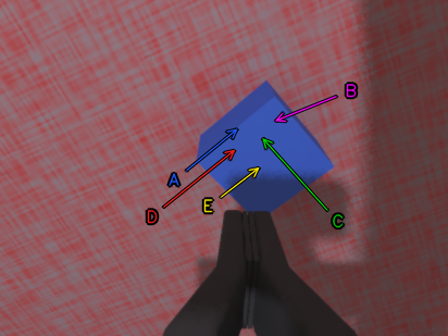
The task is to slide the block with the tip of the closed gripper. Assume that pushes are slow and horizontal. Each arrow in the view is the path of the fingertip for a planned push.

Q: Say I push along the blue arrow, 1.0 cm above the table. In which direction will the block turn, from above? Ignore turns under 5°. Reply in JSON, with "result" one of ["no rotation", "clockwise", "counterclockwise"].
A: {"result": "clockwise"}
